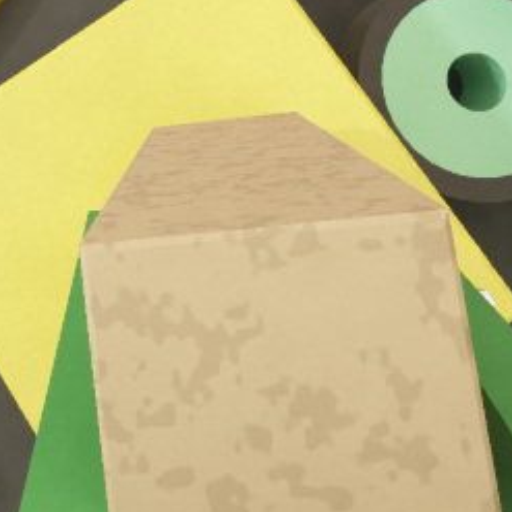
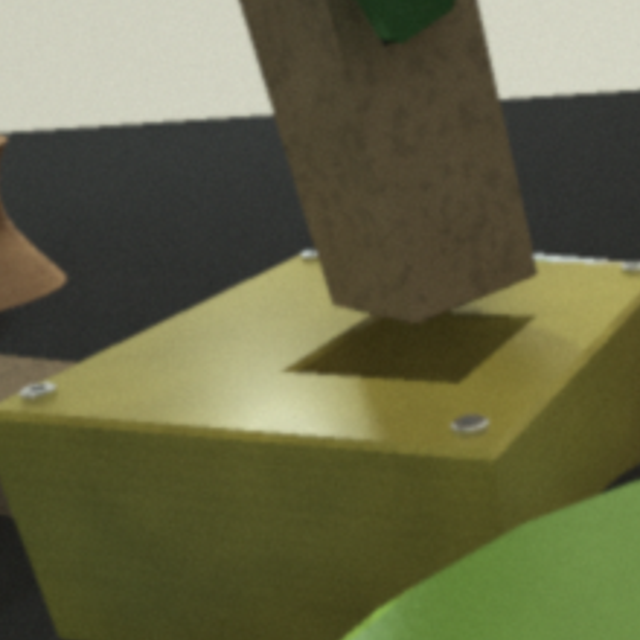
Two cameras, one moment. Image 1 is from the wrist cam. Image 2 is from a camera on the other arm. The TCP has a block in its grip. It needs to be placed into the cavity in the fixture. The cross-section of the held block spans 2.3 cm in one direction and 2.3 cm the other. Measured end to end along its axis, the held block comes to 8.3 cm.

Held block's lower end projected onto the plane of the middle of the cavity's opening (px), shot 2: [440, 323]
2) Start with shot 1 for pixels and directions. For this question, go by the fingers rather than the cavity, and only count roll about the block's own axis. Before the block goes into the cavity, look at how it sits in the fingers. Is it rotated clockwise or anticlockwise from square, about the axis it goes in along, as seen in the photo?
It's rotated anticlockwise from square.
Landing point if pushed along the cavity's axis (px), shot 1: [230, 188]
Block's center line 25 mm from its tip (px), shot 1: [241, 224]
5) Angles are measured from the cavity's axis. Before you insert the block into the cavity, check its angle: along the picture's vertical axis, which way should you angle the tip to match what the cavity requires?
Down
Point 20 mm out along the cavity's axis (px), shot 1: [282, 253]
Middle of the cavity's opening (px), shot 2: [415, 342]
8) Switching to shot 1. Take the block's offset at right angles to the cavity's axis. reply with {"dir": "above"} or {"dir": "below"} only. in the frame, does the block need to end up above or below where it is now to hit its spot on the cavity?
{"dir": "below"}
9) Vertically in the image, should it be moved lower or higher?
Lower
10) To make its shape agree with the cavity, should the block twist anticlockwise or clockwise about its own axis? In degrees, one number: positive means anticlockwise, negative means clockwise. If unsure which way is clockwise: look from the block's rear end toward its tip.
27
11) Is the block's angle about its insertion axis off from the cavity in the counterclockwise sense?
No.
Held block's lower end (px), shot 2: [435, 291]
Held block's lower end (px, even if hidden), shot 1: [233, 191]
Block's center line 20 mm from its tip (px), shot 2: [402, 163]
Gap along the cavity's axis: 5.3 mm
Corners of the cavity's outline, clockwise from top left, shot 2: [289, 370], [382, 310], [530, 317], [455, 381]
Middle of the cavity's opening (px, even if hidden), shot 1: [261, 232]
